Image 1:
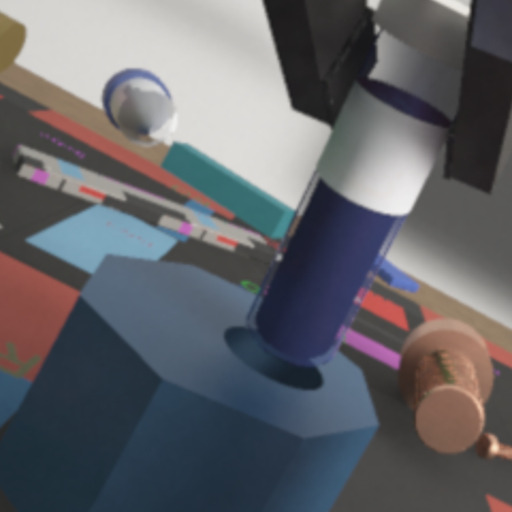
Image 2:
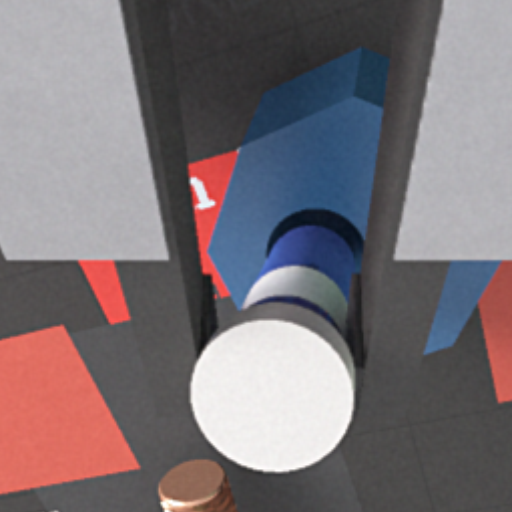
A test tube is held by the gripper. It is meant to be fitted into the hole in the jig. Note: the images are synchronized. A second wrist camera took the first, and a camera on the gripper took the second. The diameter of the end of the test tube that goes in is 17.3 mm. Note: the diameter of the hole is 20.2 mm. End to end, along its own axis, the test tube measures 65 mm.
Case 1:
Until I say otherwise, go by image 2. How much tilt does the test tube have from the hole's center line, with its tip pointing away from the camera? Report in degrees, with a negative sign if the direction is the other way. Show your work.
If it were straight, the test tube would be seen about 28° from end-on
It's seen about 15° from end-on
Its rear end leans 28 - 15 = 13° closer to the camera, so its tip points farther from the camera
Answer: 13
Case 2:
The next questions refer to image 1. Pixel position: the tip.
(289, 338)
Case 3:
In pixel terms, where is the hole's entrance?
(274, 357)
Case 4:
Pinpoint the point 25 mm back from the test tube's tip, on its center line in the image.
(346, 222)
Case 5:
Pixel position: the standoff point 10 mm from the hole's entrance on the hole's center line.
(301, 309)
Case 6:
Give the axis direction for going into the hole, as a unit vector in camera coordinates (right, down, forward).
[-0.49, 0.87, 0.08]
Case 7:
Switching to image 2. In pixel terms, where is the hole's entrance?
(316, 256)
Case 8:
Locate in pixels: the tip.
(311, 269)
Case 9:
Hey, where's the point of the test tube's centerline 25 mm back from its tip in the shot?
(300, 306)
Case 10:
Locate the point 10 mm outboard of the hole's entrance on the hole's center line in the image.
(311, 280)
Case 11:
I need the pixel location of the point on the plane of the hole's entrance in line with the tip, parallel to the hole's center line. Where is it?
(313, 259)
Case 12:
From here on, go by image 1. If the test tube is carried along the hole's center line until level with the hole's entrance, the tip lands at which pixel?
(278, 358)
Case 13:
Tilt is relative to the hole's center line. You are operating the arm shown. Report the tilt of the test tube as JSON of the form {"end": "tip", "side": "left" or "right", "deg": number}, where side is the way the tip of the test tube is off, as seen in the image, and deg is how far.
{"end": "tip", "side": "right", "deg": 3}
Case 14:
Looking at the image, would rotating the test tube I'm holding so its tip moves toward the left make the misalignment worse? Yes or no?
No
